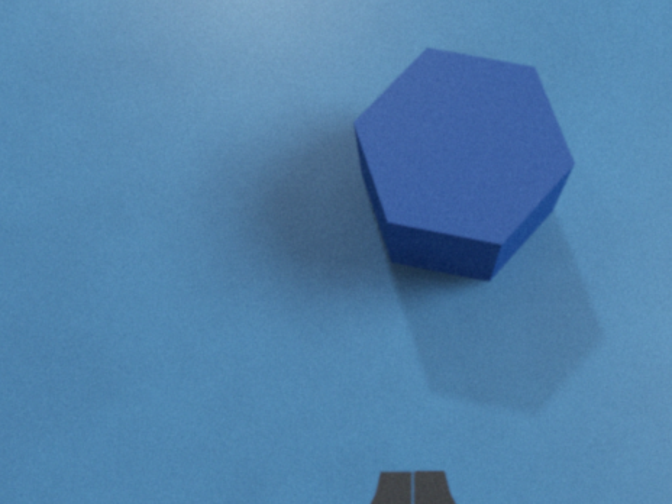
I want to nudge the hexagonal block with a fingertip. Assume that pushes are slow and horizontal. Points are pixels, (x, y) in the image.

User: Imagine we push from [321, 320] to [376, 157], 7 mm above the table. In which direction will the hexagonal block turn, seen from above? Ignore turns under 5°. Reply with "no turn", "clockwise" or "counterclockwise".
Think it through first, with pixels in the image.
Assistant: In the image, it goes mostly up.
The center of mass is at [459, 169]. Projected to the push's height, it's at [457, 185].
The push's line passes left of the center of mass.
Pushing up, left of the center of mass, turns it clockwise.
Answer: clockwise
